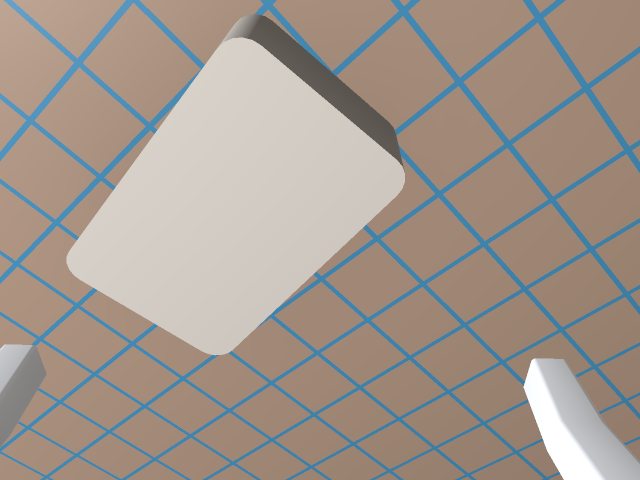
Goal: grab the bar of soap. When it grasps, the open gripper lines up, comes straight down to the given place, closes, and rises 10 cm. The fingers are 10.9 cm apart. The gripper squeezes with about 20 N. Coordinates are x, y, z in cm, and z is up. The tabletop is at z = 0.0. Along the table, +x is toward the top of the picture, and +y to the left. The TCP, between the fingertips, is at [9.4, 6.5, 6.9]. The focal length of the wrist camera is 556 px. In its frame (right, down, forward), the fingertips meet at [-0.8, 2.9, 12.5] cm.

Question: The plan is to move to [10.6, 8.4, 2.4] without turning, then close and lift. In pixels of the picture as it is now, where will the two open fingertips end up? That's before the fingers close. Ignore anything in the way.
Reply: [36, 214] and [422, 222]

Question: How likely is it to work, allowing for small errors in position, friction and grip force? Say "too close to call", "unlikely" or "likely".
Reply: too close to call
